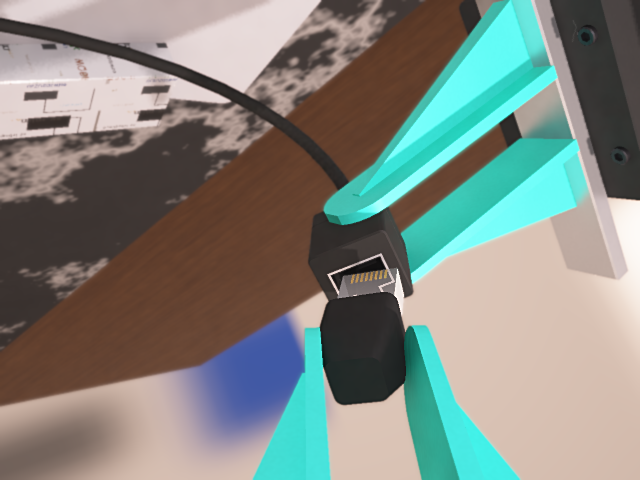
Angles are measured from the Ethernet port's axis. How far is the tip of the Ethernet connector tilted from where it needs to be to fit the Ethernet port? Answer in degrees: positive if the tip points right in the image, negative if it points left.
+7°
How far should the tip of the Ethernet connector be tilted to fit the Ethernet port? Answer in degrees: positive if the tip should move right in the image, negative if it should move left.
-7°
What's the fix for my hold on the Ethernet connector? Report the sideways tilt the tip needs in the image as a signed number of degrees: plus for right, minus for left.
-7°
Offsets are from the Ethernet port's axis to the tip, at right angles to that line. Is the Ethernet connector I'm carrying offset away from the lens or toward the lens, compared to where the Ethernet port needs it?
It's offset toward the lens.
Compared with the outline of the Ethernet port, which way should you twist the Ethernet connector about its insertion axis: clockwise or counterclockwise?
Twist it counterclockwise.
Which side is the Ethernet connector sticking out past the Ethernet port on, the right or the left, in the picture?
right
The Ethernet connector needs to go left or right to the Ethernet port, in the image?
Left
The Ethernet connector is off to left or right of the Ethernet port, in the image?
Right
